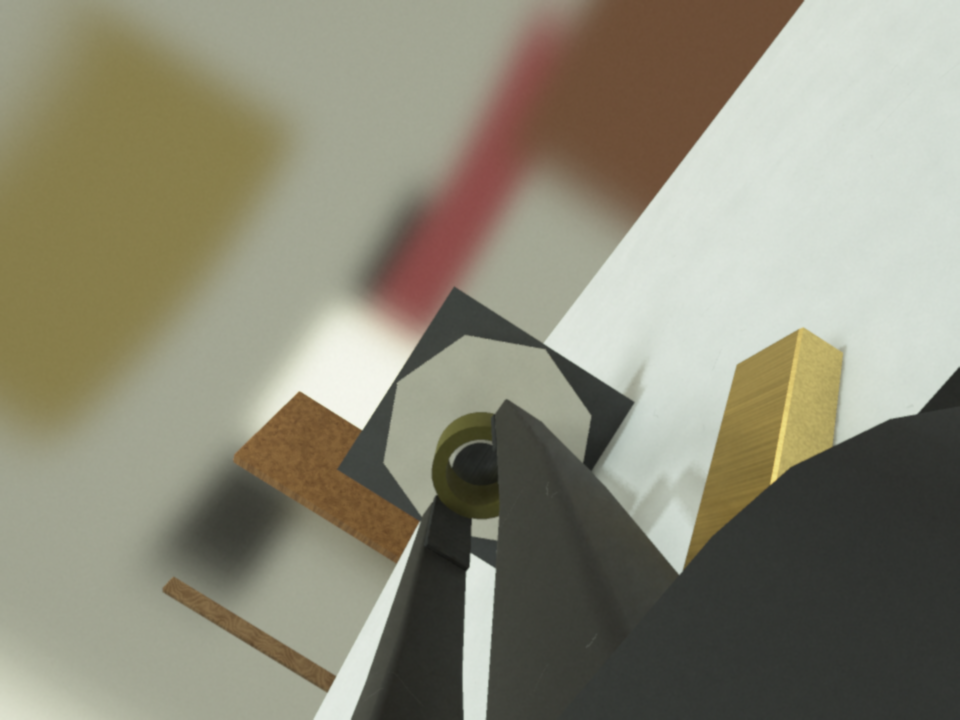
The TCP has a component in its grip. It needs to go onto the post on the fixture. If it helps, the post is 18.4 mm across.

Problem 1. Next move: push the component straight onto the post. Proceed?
No. Tilt the component's tail end 12° toward the top of the picture, pivoting on its leading end. Shift the component 5.9 mm toward the bottom of the picture. Then slide it straight on.
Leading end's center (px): x=481, y=455
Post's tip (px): x=480, y=470
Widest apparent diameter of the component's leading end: 91 px
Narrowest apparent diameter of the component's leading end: 85 px
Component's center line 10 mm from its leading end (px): x=481, y=468
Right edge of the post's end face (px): x=508, y=470
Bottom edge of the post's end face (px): x=480, y=498
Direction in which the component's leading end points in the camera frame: [0.00, -0.20, 0.98]
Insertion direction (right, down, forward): [-0.03, 0.00, 1.00]
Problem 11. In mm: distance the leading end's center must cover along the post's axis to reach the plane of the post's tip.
Can't tell exactly from nearly end-on: probably 0 to 9 mm. A side view would settle it.
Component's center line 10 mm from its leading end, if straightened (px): x=482, y=461
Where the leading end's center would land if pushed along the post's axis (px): x=481, y=452
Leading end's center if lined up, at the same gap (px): x=480, y=474
